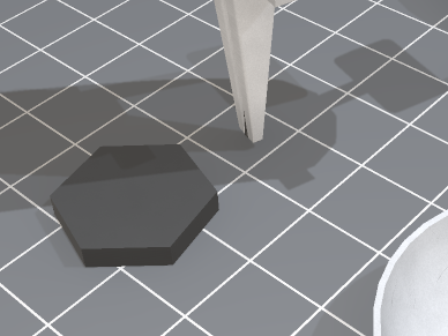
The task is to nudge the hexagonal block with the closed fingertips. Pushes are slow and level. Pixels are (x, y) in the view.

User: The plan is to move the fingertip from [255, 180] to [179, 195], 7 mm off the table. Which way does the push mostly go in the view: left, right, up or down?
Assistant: left

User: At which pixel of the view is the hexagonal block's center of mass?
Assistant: [135, 202]

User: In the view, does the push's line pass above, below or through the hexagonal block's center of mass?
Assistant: Through it

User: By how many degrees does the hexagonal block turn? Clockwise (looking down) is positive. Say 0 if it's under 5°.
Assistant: 0
